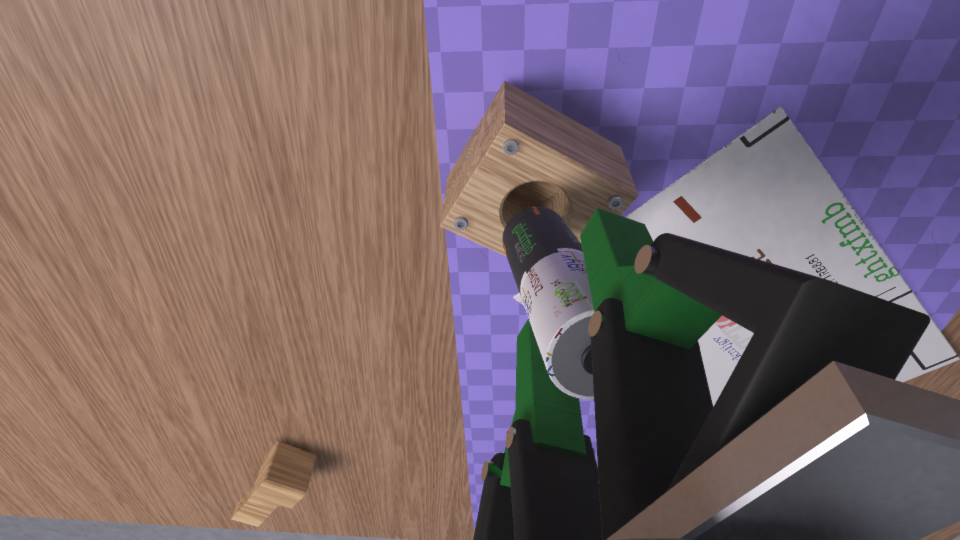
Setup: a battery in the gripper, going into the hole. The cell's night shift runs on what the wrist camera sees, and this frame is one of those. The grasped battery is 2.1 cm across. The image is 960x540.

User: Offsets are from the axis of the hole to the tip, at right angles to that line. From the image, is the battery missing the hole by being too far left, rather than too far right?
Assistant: Yes
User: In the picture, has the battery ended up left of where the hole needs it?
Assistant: Yes
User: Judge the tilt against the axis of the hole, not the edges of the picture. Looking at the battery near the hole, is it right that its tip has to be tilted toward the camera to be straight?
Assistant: Yes
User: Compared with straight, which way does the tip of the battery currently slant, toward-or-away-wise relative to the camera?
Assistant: Away from the camera
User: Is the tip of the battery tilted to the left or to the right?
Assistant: The tip is tilted to the left.
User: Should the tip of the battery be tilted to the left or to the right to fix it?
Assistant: The tip should be tilted to the right.
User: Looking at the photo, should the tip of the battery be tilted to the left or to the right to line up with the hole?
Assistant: To the right.
